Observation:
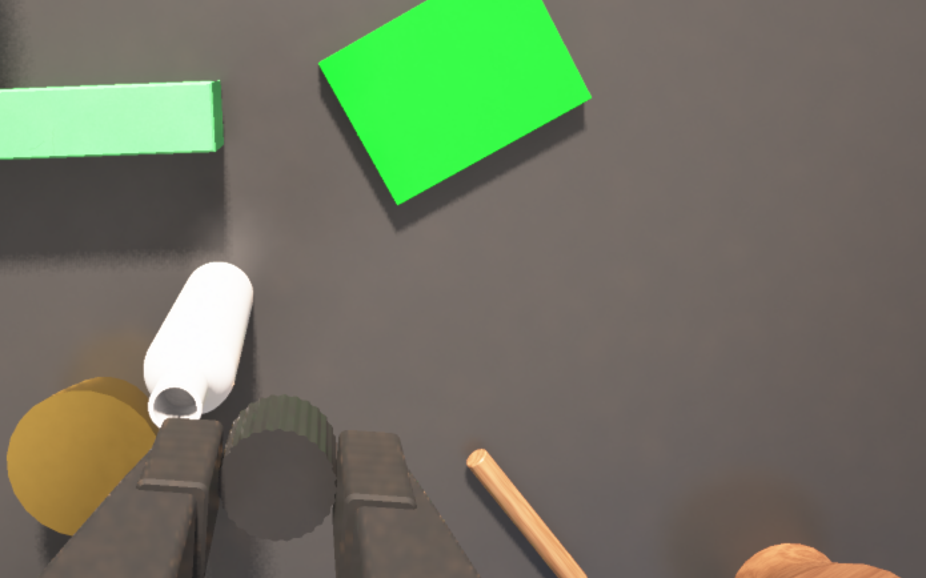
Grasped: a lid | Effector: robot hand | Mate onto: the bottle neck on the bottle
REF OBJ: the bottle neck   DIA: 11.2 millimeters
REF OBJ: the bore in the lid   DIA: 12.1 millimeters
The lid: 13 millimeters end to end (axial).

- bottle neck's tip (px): (175, 408)
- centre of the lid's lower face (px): (282, 446)
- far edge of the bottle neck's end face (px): (169, 432)
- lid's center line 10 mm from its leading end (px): (278, 476)
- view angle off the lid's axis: 25.9°
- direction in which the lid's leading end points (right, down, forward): [0.04, -0.15, 0.99]
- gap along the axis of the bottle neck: 36 mm
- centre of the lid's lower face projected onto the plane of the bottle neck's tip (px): (287, 365)

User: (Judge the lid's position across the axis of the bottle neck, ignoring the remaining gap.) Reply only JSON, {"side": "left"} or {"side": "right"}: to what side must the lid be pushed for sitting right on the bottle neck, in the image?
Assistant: {"side": "left"}

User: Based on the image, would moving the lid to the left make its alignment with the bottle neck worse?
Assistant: No

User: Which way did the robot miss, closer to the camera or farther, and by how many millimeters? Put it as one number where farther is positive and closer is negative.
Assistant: -15 mm

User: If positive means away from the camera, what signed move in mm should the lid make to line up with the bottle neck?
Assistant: +15 mm
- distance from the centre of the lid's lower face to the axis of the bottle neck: 25 mm
